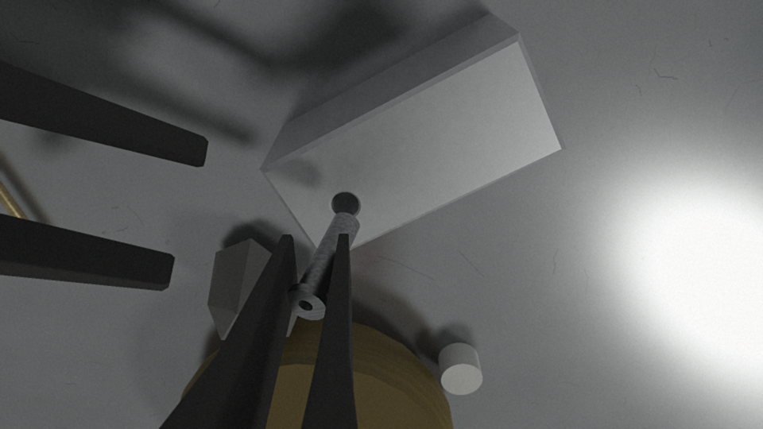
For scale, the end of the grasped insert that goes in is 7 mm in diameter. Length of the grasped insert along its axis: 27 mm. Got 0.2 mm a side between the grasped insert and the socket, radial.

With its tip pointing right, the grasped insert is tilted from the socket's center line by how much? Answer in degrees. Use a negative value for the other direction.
14

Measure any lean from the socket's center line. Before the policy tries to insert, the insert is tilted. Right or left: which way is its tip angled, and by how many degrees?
Right, 14 degrees

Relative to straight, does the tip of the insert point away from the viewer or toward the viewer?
toward

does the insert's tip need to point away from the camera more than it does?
yes

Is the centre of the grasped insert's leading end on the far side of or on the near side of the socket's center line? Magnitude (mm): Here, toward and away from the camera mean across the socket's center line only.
Near side, 1 mm

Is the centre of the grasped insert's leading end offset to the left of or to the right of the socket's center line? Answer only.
Right

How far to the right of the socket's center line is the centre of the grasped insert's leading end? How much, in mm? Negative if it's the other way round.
1

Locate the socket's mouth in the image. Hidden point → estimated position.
(344, 205)

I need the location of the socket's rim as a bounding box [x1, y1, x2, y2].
[331, 193, 358, 218]

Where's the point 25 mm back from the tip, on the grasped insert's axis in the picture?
(308, 299)

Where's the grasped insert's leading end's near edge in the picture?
(346, 212)

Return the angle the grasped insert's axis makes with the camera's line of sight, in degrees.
46°

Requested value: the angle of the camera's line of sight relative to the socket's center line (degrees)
27°

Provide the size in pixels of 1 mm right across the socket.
3.8

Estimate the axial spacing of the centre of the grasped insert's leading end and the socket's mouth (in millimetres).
11 mm

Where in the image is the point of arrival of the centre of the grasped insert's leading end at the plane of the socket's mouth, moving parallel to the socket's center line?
(349, 203)

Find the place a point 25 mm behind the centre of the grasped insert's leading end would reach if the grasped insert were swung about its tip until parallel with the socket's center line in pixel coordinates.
(339, 280)
